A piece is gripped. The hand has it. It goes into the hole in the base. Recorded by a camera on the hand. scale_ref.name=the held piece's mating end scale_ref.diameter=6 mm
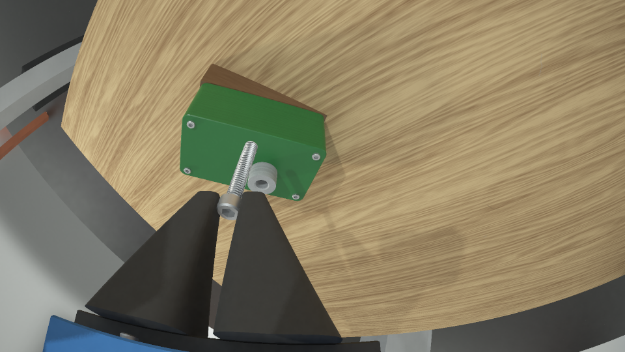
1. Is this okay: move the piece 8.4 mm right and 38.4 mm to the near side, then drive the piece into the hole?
Not yet. That move goes the wrong way. Tilt the piece's back end 5° right, pivoting on its tip. Shift the piece 8.4 mm right and 38.4 mm to the far side. Then slide it straight in.
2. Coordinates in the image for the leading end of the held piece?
(251, 145)
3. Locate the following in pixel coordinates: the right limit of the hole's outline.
(267, 186)
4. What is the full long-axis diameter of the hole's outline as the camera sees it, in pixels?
13 px
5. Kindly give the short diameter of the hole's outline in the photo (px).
8 px
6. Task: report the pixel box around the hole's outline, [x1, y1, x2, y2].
[255, 180, 268, 189]
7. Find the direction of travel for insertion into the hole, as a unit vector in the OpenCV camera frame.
[-0.01, -0.72, 0.69]
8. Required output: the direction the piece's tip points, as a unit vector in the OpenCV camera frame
[0.07, -0.70, 0.71]
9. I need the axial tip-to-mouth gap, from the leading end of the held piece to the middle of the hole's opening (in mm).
12.2 mm
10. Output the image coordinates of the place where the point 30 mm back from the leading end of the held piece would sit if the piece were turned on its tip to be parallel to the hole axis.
(240, 198)
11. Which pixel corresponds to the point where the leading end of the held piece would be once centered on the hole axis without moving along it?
(259, 201)
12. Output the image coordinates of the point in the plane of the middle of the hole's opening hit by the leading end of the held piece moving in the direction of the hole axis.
(255, 129)
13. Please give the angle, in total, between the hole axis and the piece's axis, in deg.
5°
